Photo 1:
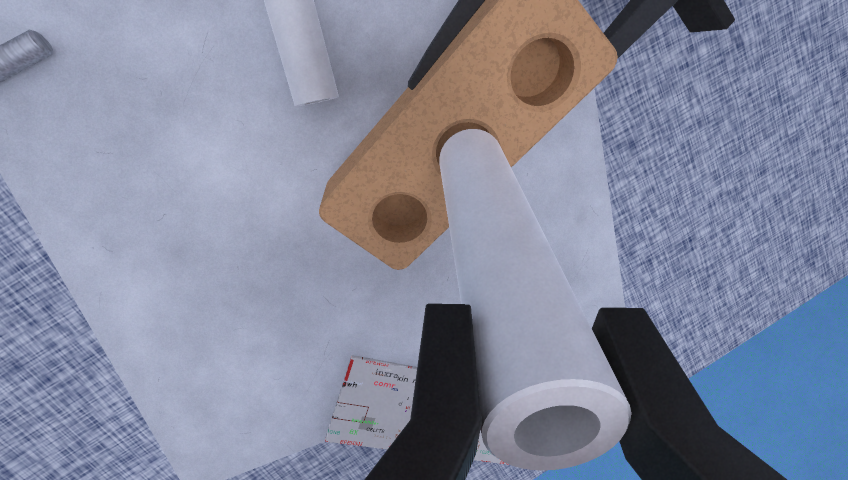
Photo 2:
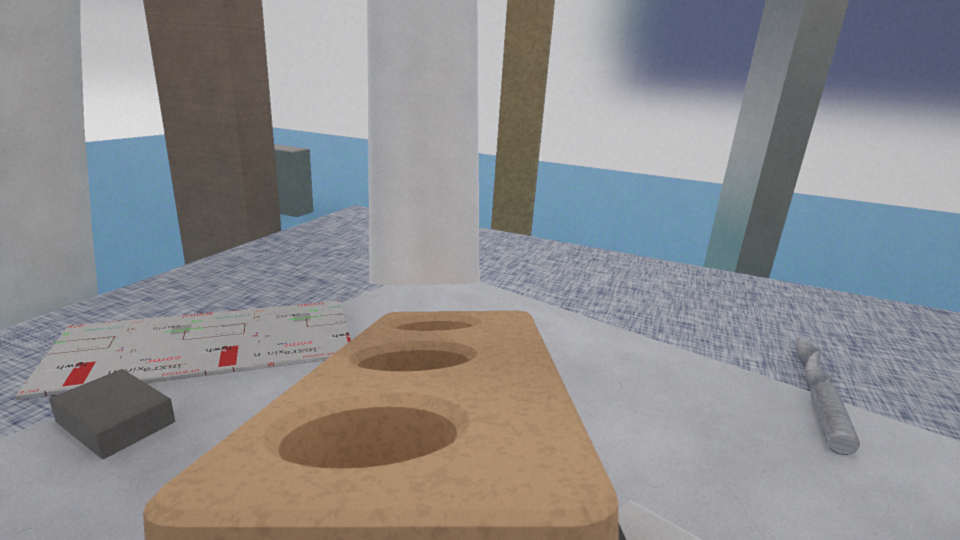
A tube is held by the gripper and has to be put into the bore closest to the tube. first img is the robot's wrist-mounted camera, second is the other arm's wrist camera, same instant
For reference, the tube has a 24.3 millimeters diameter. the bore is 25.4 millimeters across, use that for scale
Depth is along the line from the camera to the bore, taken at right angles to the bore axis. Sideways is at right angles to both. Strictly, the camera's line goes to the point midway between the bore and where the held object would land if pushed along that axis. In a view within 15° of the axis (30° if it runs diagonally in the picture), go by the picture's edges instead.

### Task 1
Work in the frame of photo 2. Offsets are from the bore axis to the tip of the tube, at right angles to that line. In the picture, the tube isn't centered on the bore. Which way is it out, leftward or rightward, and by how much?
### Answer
Rightward, 2.8 mm
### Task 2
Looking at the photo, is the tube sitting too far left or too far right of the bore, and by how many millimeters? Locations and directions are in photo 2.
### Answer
Too far right, 2.8 mm
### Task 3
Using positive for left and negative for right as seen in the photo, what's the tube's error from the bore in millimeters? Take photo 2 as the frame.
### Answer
-2.8 mm
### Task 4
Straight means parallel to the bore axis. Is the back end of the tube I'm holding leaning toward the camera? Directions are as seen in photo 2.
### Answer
No.
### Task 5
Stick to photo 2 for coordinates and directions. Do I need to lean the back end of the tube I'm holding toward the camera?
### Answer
Yes.
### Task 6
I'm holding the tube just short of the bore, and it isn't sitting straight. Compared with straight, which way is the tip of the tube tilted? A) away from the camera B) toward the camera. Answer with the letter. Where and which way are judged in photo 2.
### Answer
B
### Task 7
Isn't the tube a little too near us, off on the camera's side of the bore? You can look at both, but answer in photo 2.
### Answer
Yes
